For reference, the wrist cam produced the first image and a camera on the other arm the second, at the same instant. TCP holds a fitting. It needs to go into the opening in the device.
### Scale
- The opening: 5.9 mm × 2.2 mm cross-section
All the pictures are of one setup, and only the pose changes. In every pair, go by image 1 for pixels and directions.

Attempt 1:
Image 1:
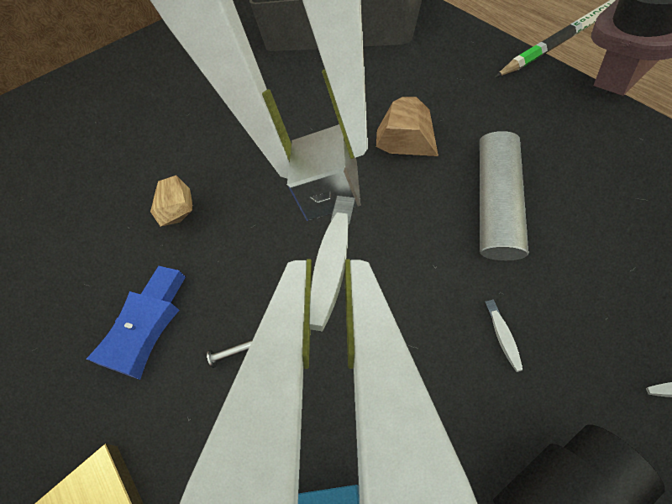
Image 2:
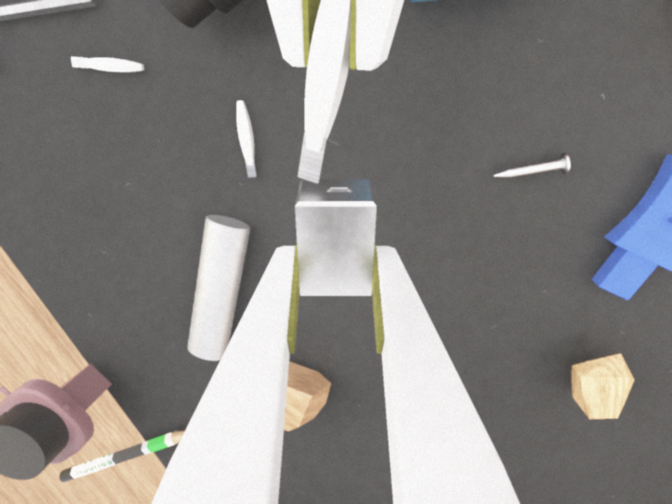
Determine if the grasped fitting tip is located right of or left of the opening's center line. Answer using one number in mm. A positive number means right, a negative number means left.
7

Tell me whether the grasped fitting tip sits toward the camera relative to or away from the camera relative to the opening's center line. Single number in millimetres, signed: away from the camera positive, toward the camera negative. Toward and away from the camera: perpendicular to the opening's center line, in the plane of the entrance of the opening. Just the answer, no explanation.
-1
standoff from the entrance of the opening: 2 mm

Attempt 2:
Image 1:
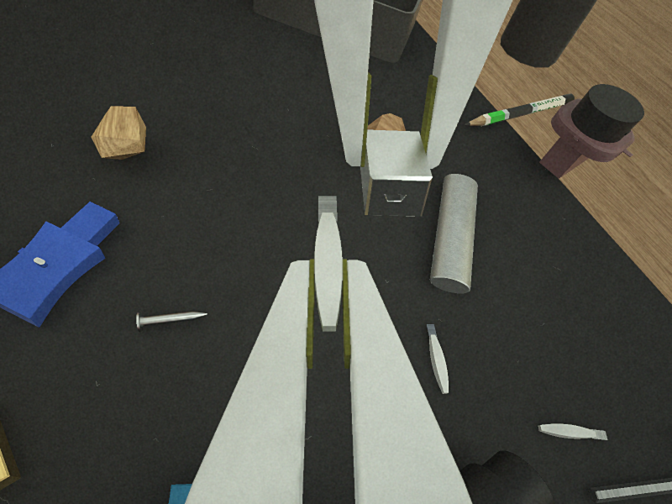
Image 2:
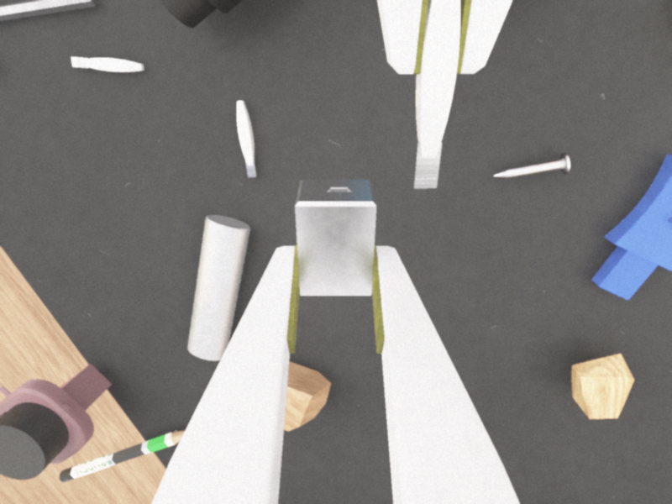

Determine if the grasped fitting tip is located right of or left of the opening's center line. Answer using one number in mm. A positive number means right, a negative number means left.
-19

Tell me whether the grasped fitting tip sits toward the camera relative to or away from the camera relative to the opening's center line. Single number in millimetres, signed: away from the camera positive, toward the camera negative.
-3
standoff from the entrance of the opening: 1 mm
